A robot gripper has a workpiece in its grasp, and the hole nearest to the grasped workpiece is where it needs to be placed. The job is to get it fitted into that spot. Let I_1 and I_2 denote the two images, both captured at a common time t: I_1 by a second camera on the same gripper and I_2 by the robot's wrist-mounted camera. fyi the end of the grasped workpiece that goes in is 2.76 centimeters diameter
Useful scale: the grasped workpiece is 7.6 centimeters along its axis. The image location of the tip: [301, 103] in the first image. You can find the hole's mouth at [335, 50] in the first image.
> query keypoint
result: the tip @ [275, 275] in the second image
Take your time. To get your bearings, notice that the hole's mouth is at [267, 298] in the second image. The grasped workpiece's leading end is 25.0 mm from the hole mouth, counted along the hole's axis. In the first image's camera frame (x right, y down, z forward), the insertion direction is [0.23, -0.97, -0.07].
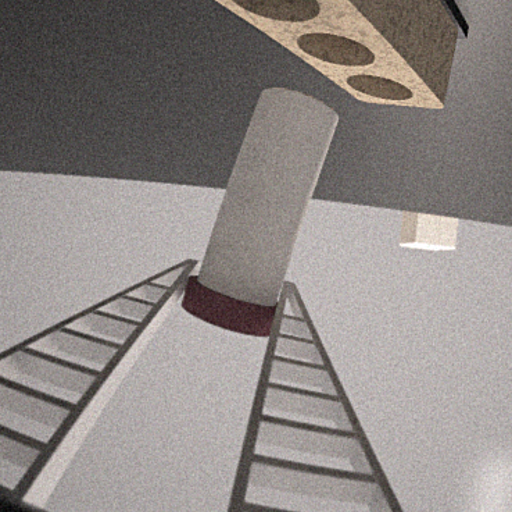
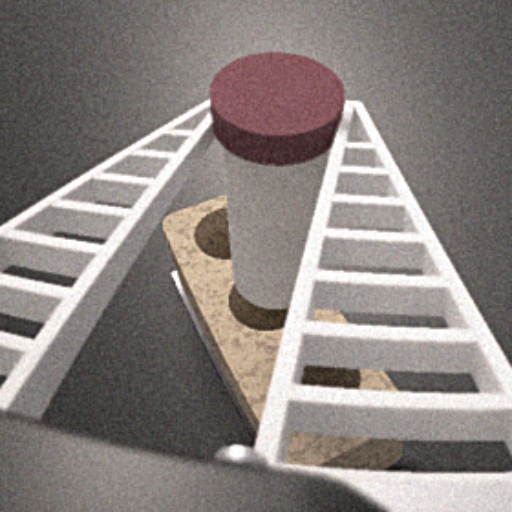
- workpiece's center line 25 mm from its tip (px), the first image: [276, 172]
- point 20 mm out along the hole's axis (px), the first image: [322, 100]
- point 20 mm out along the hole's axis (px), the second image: [261, 263]
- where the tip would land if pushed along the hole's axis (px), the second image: [282, 318]
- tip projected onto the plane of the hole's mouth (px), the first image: [318, 37]
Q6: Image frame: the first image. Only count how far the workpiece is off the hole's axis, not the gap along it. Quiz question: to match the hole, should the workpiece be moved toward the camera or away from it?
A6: Away from it
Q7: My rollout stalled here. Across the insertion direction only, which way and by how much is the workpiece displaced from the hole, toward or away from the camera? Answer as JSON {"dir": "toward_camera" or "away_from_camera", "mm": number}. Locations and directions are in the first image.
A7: {"dir": "toward_camera", "mm": 8}
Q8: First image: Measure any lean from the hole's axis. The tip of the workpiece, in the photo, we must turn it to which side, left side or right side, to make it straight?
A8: left
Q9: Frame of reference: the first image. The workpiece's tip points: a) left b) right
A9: b
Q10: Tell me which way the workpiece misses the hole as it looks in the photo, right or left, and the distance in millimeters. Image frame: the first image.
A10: Left, 7 millimeters
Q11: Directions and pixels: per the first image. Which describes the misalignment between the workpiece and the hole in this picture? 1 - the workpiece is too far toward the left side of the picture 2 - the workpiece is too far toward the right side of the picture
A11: 1
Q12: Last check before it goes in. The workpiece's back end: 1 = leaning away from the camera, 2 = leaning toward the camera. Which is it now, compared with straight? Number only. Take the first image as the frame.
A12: 2
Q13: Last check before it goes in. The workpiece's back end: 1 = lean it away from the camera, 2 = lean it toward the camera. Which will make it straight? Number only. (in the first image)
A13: 1
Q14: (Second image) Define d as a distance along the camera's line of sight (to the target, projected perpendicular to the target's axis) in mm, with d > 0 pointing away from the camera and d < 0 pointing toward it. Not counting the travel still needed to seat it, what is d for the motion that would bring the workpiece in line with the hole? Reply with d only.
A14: 10
